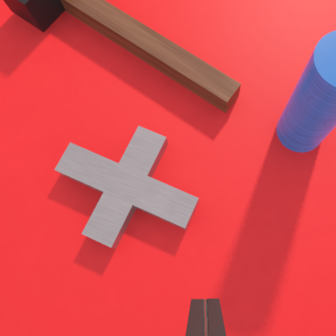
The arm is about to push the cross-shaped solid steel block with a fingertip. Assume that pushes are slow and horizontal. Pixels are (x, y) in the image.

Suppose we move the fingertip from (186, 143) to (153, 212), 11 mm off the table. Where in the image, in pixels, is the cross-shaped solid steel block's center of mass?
(127, 185)

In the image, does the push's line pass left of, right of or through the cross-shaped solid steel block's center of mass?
Right of it

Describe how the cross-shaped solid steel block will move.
It slides, and turns clockwise by about 35° (seen from above).
